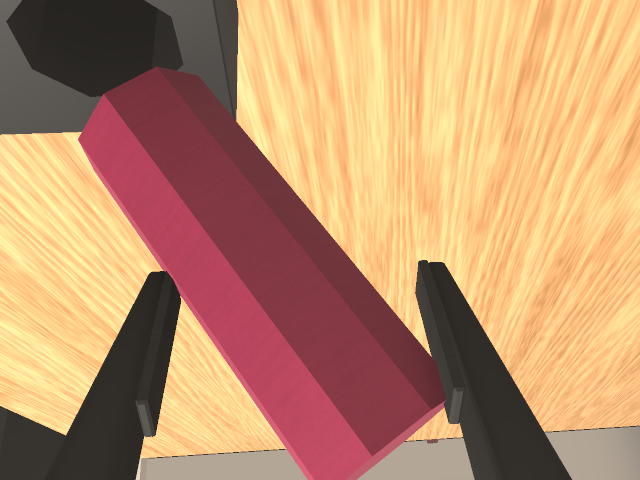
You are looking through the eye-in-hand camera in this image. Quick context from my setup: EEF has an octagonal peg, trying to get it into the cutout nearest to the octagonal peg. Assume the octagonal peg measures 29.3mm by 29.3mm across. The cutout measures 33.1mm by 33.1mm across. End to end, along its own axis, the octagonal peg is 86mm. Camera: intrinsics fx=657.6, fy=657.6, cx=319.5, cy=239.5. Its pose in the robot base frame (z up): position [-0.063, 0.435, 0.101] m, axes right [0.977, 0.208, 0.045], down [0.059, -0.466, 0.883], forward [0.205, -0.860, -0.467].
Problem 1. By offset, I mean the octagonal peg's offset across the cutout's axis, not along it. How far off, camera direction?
11 mm too far from the camera.
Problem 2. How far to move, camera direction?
11 mm toward the camera.
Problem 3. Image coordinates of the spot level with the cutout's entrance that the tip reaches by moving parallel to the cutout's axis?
(149, 86)
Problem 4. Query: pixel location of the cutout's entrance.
(98, 44)
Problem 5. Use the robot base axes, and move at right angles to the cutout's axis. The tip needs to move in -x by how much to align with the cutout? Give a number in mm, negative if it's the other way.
10
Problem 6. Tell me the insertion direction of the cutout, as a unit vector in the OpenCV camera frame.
[-0.04, -0.88, 0.47]
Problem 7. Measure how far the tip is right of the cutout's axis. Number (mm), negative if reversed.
12
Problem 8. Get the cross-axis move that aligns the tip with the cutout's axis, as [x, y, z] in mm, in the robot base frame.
[-10.2, 12.0, 0.0]
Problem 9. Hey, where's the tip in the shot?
(145, 123)
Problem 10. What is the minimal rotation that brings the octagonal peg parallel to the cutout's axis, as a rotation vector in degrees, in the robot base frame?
[5, -34, 0]
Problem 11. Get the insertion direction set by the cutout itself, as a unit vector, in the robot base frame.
[0.00, 0.00, -1.00]
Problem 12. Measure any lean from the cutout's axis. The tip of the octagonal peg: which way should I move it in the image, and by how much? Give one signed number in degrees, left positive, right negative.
-33°
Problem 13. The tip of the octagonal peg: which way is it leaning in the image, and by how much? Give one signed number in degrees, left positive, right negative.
33°
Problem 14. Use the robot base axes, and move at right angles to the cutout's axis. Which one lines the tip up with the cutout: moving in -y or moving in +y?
+y
